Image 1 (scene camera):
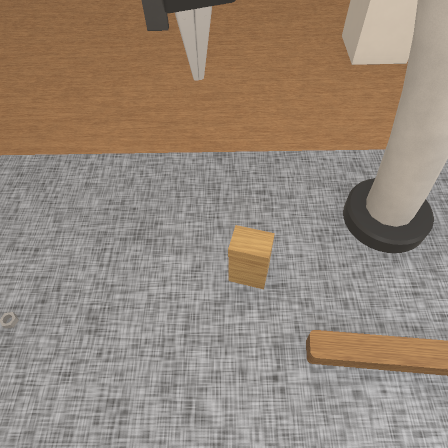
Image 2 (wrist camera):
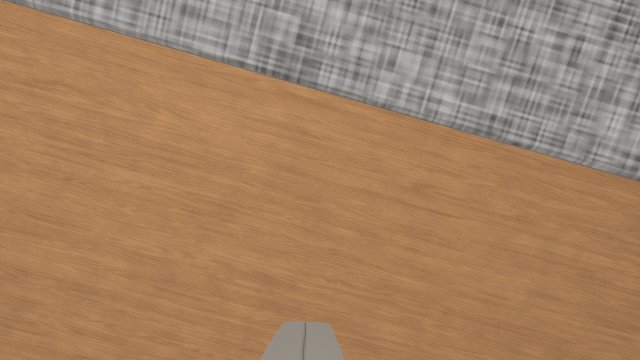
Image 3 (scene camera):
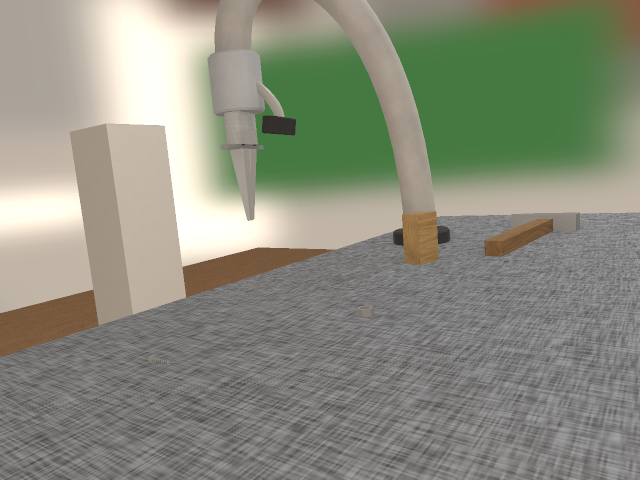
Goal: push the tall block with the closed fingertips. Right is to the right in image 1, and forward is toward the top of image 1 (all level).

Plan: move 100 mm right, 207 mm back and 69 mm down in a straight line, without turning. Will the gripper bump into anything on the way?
Yes.
